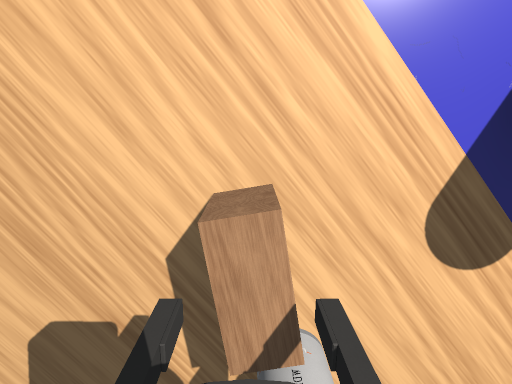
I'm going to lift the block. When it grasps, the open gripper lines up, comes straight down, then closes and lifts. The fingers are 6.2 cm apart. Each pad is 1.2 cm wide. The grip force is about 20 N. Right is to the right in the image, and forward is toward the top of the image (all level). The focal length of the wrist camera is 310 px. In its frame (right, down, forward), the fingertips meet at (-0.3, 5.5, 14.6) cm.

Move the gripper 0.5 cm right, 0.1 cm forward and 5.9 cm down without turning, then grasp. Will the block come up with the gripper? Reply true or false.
true

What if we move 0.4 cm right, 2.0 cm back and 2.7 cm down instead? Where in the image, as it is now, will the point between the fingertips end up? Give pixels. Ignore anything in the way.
(256, 312)

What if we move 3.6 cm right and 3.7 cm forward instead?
(328, 235)

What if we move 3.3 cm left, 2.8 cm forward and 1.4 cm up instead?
(167, 269)

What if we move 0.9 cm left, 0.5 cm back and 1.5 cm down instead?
(231, 302)

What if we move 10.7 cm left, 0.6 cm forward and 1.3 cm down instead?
(35, 286)

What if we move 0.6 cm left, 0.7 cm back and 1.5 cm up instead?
(236, 345)

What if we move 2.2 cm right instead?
(295, 309)
